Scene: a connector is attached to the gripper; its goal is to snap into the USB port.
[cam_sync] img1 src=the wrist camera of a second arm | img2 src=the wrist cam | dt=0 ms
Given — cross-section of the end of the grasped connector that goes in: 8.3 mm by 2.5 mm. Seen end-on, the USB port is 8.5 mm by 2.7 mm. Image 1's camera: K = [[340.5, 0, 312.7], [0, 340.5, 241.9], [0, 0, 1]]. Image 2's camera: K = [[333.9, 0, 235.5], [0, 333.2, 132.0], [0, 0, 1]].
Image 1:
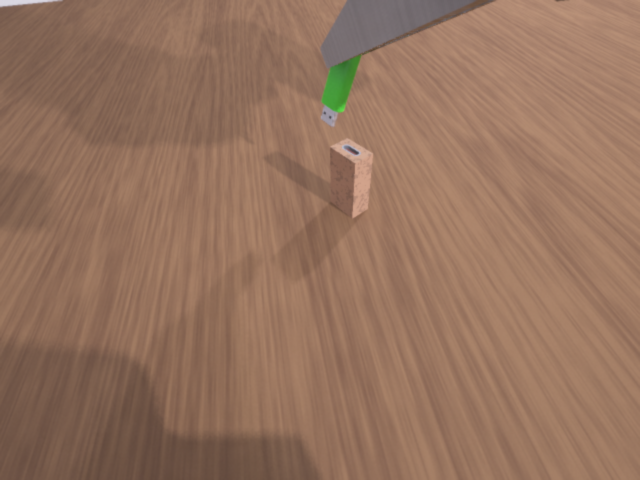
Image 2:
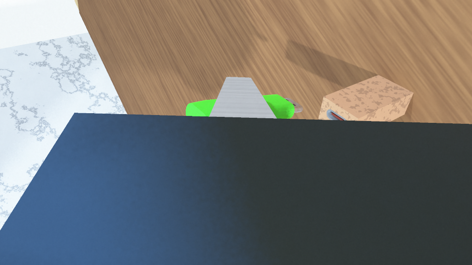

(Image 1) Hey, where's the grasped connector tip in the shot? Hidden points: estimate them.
(327, 122)
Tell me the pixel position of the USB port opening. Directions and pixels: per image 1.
(351, 150)
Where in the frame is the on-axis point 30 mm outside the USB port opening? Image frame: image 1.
(354, 76)
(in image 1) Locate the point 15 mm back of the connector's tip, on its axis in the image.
(338, 86)
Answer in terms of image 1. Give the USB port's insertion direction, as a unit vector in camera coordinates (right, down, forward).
[0.05, 0.66, 0.75]
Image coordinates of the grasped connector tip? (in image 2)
(294, 104)
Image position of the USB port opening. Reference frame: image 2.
(336, 118)
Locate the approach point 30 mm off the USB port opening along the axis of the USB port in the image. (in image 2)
(270, 148)
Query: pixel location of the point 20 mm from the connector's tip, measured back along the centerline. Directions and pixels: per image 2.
(258, 109)
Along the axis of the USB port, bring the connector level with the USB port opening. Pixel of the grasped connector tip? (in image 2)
(307, 99)
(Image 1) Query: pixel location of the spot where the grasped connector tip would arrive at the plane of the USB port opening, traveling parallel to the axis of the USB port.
(327, 136)
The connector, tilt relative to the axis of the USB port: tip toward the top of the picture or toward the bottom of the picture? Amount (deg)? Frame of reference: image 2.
8° down
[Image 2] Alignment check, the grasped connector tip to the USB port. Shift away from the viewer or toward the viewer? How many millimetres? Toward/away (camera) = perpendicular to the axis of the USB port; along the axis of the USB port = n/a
10.5 mm toward
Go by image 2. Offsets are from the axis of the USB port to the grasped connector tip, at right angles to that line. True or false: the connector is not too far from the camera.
False
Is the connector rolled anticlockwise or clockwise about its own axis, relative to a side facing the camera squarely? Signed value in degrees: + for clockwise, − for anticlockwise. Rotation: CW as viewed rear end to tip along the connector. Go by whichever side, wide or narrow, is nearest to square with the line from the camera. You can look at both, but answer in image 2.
34
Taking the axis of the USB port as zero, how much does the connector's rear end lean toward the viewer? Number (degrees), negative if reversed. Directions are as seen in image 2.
17
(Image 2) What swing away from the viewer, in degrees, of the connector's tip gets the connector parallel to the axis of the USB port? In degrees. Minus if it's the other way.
-17
